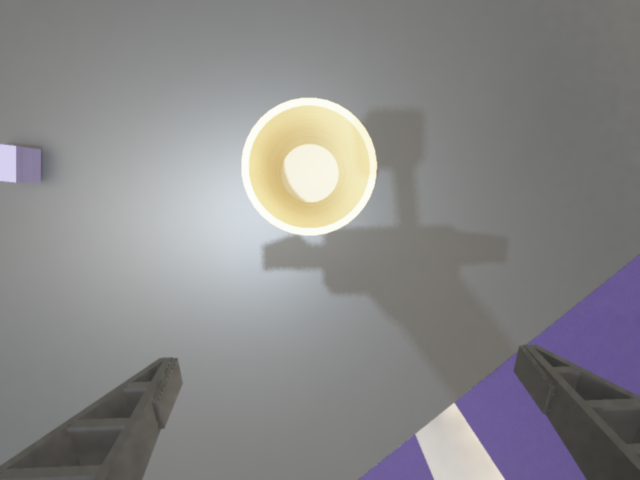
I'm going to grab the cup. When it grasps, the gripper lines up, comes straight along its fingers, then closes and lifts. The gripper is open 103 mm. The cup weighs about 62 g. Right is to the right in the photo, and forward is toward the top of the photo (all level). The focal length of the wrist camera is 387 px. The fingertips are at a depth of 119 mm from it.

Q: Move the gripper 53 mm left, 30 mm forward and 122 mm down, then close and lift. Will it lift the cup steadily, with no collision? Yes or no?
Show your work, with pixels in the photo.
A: Open fingertips: [157, 229] and [328, 224]
Their height above the table: 74 mm
Way in: a finger hits the cup at [330, 230].
Answer: No

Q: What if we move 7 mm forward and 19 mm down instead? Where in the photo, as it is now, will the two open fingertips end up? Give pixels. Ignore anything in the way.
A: [197, 324] and [489, 314]

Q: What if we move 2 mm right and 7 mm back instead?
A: [189, 392] and [520, 379]

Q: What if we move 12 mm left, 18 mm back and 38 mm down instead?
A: [184, 368] and [435, 359]

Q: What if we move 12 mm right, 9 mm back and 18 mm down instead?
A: [233, 369] and [521, 359]

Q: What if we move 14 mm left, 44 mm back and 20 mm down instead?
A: [166, 456] and [441, 445]

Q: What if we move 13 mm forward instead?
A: [178, 330] and [518, 318]
